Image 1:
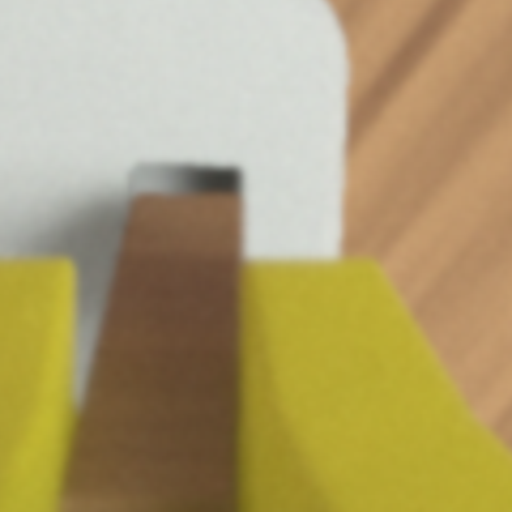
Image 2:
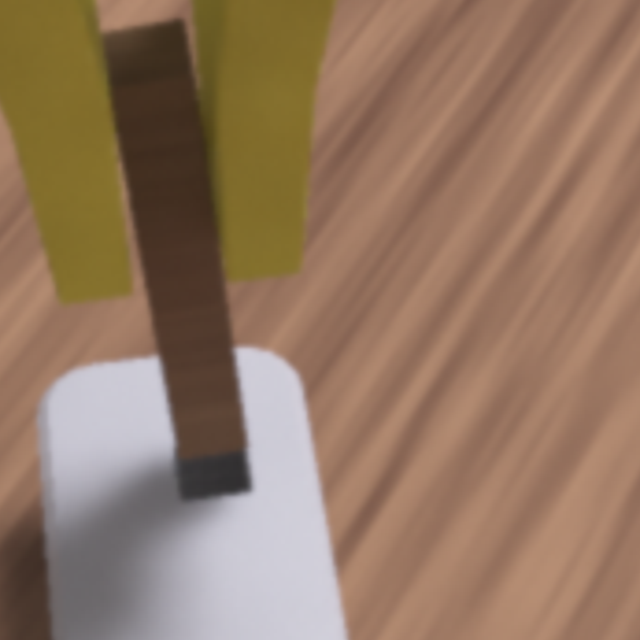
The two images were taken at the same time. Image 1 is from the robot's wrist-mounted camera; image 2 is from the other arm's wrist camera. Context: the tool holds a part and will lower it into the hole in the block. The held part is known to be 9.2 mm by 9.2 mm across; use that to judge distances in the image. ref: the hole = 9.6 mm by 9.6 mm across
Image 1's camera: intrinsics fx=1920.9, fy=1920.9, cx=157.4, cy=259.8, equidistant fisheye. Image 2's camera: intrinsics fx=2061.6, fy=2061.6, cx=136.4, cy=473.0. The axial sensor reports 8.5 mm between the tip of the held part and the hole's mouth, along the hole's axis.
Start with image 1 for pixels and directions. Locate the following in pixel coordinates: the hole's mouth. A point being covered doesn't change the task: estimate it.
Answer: (185, 219)
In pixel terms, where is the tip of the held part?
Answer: (188, 248)
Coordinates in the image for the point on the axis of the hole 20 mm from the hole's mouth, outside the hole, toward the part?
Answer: (189, 288)
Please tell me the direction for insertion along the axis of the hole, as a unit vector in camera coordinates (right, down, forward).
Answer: [0.00, -0.28, 0.96]
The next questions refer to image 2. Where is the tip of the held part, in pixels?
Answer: (209, 426)
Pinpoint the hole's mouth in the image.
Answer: (212, 467)
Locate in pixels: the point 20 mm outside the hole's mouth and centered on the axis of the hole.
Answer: (203, 367)
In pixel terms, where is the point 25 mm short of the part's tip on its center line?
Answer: (187, 293)
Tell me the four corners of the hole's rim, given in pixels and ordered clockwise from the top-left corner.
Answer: (172, 443), (244, 435), (253, 491), (179, 500)
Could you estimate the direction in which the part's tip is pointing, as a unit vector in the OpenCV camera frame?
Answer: [0.13, 0.61, 0.78]
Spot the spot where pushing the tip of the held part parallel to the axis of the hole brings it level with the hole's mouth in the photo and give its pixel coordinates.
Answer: (213, 468)
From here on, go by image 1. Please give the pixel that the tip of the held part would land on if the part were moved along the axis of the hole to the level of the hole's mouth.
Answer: (186, 220)
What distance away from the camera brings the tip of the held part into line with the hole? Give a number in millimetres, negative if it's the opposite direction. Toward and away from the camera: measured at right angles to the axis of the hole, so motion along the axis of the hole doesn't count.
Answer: -0.1
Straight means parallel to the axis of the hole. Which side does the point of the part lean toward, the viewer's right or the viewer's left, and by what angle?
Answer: The viewer's right, 3°
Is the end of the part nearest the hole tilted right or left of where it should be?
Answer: right
